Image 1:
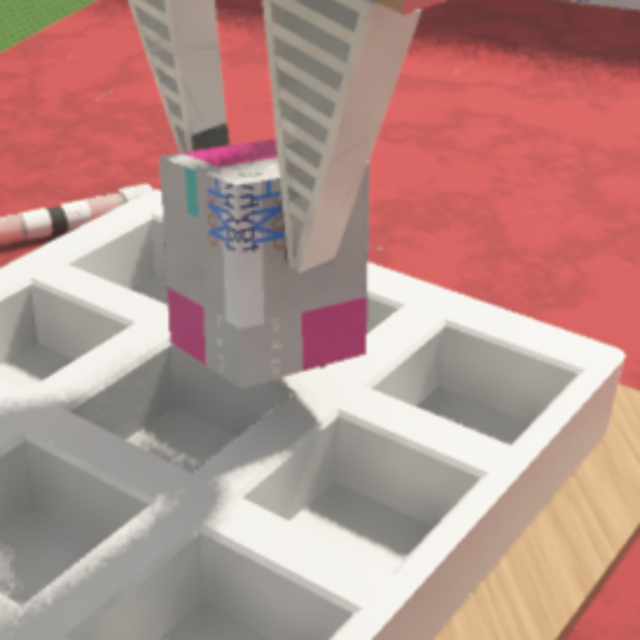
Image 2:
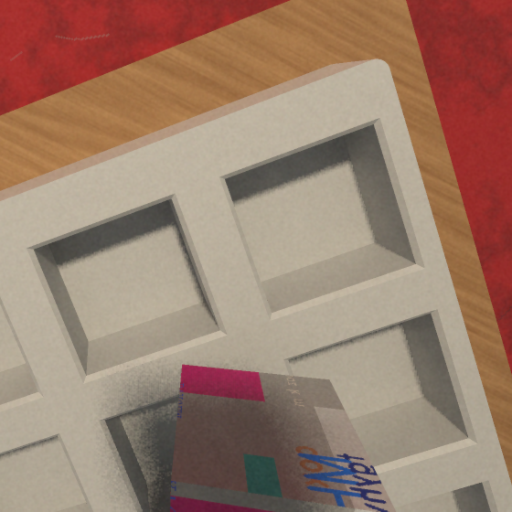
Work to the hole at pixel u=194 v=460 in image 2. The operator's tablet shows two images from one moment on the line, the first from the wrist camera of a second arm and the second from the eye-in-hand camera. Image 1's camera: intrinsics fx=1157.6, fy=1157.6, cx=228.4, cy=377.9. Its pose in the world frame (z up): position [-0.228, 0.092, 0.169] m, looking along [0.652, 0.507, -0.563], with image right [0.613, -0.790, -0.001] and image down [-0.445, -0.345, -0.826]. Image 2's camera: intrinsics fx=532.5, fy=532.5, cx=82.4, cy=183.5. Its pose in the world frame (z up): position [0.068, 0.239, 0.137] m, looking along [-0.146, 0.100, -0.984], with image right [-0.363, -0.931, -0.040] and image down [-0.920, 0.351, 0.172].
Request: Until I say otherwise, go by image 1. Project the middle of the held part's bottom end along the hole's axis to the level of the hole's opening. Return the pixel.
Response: [264, 399]
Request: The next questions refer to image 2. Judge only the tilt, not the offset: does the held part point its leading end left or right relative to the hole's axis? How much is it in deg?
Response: 8.6 degrees right
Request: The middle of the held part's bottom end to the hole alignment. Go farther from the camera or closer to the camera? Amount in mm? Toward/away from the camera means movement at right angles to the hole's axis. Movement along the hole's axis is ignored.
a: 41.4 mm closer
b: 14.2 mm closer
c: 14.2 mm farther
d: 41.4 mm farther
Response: c
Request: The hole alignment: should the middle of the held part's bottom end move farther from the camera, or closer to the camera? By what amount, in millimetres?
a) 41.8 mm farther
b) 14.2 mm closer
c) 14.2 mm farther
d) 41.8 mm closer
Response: c
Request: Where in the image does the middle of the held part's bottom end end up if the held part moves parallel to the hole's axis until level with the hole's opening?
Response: [236, 403]
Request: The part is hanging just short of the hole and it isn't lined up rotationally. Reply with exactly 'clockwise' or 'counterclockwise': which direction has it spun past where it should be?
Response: clockwise
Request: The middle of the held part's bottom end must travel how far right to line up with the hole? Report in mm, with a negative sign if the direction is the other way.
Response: -16.6
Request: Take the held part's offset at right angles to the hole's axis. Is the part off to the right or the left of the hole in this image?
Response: The right
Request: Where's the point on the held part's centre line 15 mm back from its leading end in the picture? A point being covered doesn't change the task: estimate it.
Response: [256, 474]
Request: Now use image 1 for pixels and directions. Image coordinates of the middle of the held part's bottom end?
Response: [266, 348]
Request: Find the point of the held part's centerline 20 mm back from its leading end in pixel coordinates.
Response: [264, 272]
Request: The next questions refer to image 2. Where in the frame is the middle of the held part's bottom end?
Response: [250, 438]
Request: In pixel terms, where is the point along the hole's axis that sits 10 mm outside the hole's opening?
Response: [200, 485]
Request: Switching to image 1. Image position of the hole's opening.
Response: [180, 399]
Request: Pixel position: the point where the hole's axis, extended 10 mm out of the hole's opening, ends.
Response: [179, 367]
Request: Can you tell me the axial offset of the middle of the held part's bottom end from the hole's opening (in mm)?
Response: 15.6
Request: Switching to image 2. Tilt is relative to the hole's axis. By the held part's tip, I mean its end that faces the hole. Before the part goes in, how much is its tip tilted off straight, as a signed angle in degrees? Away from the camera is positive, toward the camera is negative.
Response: +7.3°
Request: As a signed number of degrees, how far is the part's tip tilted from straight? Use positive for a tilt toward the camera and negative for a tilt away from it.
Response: -7.3°
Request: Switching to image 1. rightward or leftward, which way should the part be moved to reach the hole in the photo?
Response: leftward
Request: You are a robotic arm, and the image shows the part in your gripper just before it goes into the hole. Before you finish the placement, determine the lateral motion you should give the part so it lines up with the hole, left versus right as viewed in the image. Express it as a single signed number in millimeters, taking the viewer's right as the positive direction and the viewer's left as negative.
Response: -21.9 mm
